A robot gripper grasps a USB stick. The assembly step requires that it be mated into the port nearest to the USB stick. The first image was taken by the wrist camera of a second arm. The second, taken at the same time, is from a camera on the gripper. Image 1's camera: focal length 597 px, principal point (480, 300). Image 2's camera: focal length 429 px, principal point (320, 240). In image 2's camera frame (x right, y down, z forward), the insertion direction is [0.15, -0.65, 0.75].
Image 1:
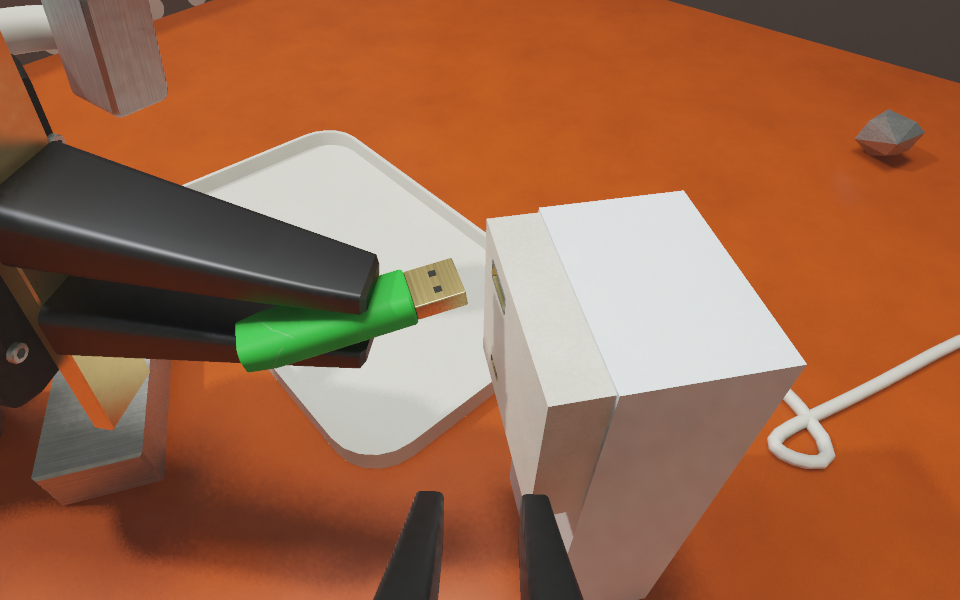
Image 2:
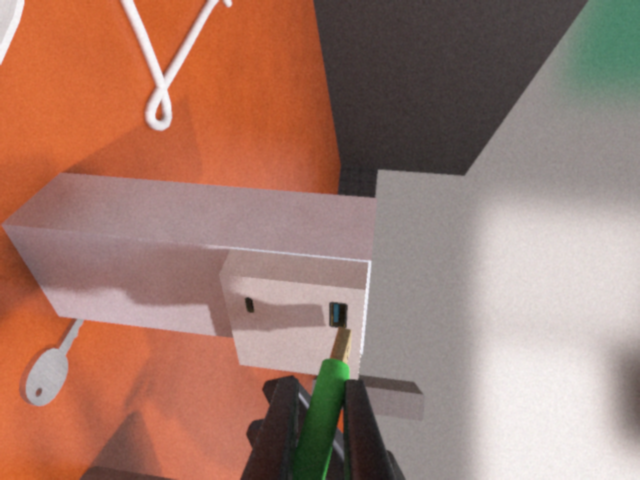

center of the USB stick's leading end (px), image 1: (459, 280)
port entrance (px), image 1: (498, 286)
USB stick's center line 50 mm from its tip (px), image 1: (246, 346)
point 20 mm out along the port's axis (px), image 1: (415, 298)
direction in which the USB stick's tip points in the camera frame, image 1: [0.95, -0.30, 0.12]
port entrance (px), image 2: (338, 315)
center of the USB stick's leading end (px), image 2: (344, 337)
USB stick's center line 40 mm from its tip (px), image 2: (310, 460)
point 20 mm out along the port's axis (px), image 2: (330, 364)
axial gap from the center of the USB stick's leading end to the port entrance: 9 mm
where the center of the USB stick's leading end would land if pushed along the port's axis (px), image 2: (347, 315)
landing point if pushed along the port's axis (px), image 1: (498, 275)
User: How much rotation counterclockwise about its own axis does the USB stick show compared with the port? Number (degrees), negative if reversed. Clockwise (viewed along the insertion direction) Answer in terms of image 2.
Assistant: 0
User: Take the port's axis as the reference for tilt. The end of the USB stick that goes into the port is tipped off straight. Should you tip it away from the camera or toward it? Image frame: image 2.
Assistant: away
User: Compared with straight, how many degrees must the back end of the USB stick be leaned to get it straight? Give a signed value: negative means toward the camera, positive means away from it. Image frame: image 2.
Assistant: -7°
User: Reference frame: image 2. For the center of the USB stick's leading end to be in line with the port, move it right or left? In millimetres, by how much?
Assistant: left, 3 mm
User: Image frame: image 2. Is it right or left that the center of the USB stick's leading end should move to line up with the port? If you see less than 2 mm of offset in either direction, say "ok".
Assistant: left
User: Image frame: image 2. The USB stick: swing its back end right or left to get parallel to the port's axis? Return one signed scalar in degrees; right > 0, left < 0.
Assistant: 7
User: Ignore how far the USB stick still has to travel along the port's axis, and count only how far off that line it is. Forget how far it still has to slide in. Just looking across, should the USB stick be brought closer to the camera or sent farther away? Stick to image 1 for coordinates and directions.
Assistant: farther away
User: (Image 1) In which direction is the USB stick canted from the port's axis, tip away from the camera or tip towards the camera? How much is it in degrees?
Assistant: towards, 1 degree
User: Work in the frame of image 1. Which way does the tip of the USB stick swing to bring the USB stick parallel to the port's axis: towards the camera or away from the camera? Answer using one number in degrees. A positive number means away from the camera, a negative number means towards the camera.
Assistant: 1
